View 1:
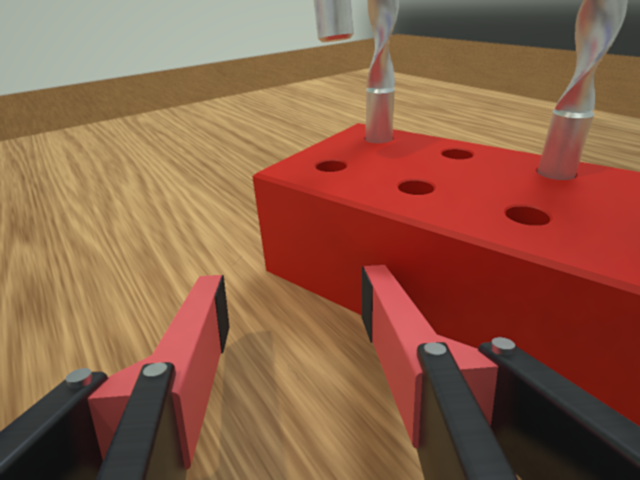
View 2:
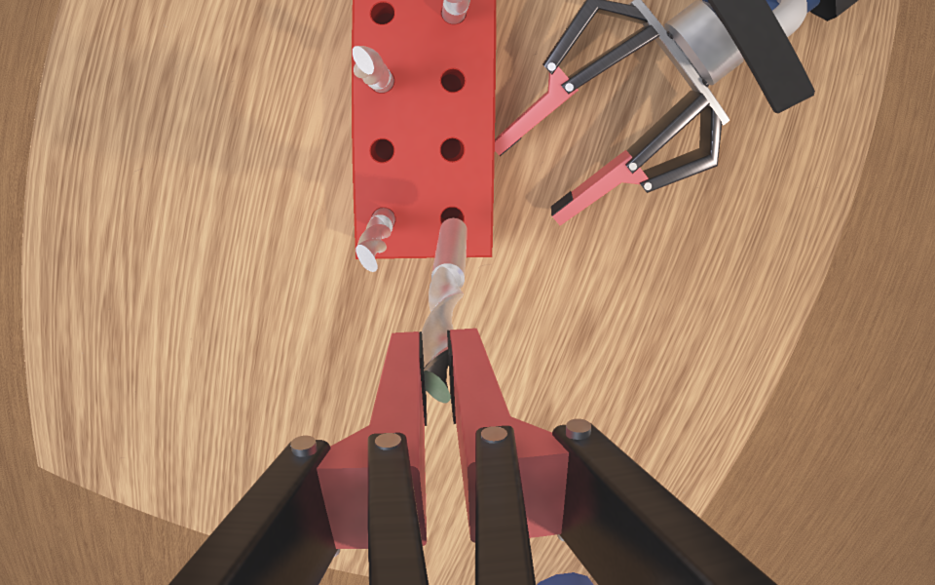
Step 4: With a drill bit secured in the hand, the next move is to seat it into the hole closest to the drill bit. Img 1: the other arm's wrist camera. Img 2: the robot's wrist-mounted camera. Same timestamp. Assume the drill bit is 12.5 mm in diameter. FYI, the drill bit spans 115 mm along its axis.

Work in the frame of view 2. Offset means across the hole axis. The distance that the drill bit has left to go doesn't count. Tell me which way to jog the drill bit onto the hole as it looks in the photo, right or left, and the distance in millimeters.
Right, 1.7 millimeters
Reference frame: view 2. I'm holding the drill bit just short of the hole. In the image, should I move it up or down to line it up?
down
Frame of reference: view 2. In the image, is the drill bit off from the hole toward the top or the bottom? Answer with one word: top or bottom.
top
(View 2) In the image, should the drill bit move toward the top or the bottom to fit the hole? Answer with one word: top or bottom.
bottom
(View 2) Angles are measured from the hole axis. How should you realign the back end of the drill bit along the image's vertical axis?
Tilt it up
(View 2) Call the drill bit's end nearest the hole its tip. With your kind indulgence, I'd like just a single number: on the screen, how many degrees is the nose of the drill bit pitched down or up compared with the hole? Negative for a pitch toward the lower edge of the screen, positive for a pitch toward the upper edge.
+9.9°
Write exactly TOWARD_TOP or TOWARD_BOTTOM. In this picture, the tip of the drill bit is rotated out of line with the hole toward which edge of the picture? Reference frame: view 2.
TOWARD_TOP
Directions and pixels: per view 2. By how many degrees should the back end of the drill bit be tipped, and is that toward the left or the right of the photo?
5.7°, toward the right.
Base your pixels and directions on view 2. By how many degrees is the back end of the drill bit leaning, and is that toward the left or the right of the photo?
5.7°, toward the left.
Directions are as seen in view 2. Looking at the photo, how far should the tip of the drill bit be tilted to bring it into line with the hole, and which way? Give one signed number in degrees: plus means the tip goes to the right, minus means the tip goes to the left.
-5.7°
